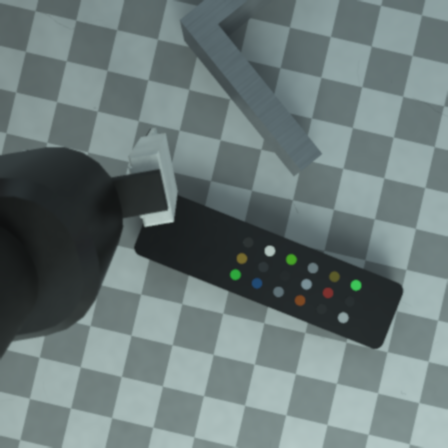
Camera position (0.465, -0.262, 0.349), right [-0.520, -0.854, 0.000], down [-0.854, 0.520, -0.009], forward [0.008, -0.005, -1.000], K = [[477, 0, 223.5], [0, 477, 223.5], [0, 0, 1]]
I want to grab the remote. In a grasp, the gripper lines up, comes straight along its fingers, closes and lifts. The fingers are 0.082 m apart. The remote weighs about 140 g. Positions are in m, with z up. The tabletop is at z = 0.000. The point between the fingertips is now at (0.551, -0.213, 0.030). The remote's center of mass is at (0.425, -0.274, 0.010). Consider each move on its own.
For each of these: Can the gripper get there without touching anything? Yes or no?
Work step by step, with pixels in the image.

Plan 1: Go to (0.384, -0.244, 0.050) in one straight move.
Path of the gripper's tip: (93, 156) to (266, 354)
Height above the table: 0.030 m to 0.050 m
Nothing is in the way.
Answer: Yes

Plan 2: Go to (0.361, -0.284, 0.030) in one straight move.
Path of the gripper's tip: (93, 156) to (333, 345)
Height above the table: 0.030 m to 0.030 m
Nothing is in the way.
Answer: Yes
